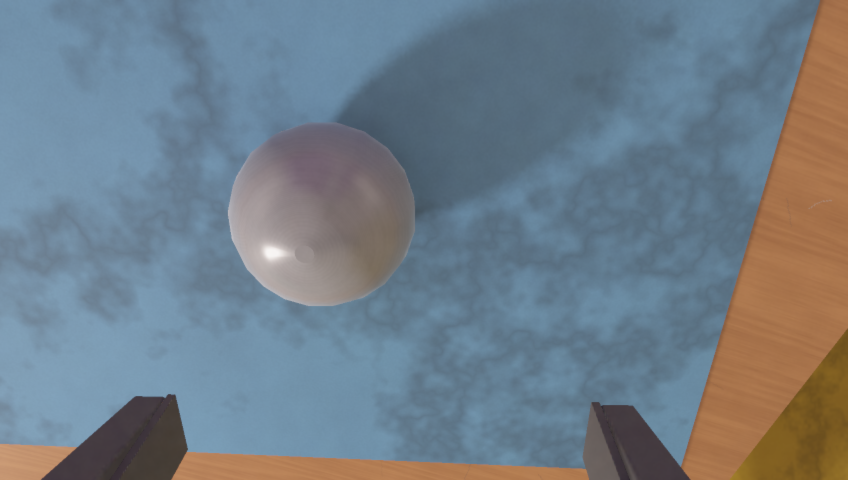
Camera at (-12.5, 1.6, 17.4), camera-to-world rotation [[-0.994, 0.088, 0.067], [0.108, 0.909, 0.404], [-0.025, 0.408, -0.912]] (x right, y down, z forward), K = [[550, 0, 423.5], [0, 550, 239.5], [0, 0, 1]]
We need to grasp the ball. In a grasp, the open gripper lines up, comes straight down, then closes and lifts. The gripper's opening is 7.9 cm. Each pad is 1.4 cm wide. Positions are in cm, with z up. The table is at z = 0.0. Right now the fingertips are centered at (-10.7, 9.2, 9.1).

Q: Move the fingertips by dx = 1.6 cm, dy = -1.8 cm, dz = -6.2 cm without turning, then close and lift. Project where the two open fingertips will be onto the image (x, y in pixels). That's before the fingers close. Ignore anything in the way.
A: (202, 226) and (477, 229)

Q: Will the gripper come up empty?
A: No

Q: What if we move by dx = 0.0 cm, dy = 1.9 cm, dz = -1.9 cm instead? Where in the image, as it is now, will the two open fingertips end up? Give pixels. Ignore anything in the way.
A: (238, 425) and (565, 432)

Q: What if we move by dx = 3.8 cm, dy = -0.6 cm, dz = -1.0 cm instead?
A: (24, 378) and (393, 385)

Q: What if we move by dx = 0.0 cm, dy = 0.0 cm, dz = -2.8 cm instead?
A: (231, 340) and (557, 345)

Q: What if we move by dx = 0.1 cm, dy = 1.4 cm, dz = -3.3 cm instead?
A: (246, 373) and (550, 378)

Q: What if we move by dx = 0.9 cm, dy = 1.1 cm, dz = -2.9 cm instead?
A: (207, 375) and (519, 381)
